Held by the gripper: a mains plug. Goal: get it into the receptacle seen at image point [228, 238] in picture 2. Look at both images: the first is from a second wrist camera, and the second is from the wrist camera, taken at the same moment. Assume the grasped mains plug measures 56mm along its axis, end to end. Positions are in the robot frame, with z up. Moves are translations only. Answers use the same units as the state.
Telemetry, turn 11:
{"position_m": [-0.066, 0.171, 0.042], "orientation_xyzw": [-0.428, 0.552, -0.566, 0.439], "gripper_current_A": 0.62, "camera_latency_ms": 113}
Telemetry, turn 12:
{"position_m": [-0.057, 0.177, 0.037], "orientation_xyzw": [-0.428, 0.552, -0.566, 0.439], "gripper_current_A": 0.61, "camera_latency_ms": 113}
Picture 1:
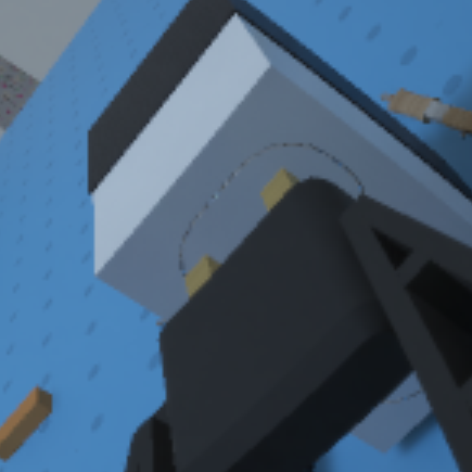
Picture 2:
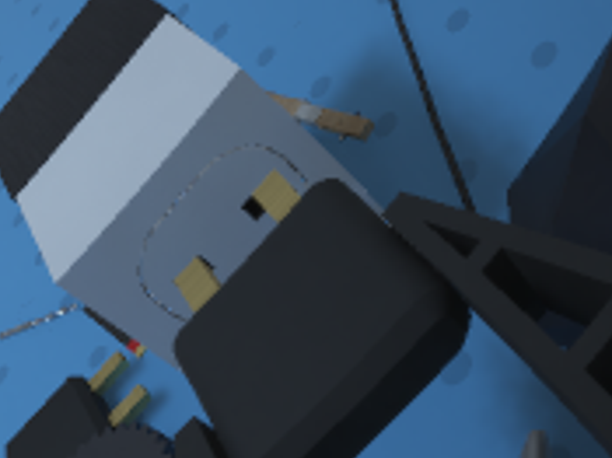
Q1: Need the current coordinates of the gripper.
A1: [-0.057, 0.177, 0.037]

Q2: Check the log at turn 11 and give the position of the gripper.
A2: [-0.066, 0.171, 0.042]
